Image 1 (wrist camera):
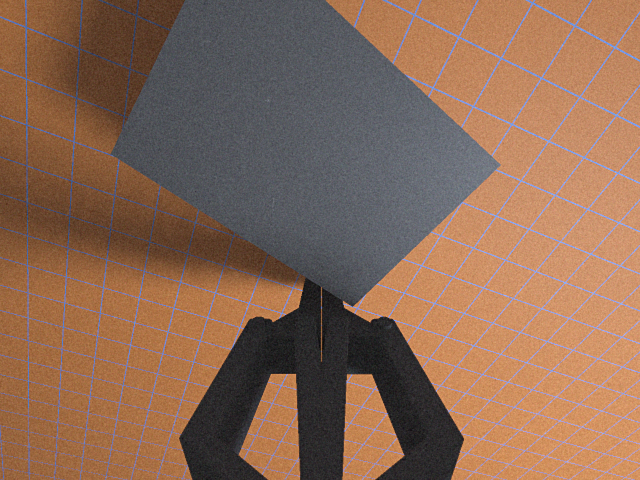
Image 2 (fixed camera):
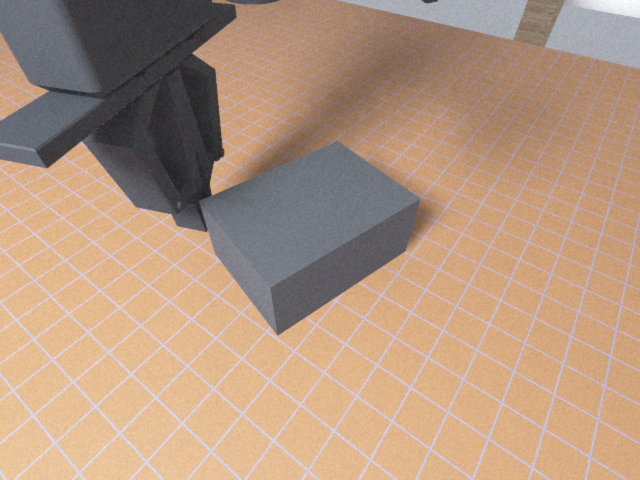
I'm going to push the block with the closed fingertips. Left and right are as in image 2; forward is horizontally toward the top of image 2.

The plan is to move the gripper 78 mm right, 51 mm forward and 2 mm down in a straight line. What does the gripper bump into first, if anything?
The block
